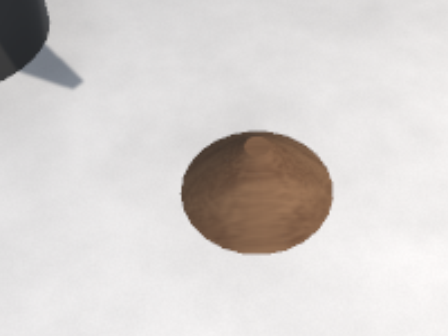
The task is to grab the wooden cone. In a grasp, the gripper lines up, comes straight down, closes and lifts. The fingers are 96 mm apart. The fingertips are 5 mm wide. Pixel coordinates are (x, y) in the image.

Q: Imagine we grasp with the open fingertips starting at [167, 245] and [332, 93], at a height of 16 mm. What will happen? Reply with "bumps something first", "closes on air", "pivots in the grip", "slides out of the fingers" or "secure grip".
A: slides out of the fingers
